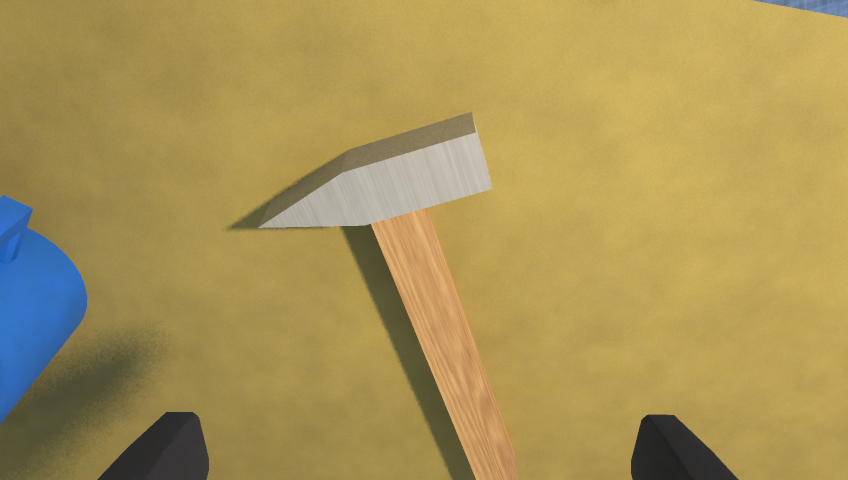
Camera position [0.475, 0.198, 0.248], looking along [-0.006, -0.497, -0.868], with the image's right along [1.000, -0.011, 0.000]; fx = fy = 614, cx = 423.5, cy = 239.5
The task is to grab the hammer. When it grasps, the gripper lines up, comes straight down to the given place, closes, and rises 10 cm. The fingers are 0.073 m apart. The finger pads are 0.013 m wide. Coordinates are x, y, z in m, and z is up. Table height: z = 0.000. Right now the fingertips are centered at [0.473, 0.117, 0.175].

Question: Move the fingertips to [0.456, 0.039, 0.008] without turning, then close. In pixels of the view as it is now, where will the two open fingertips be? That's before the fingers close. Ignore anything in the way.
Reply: [309, 279] and [465, 280]

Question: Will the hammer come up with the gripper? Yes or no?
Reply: Yes
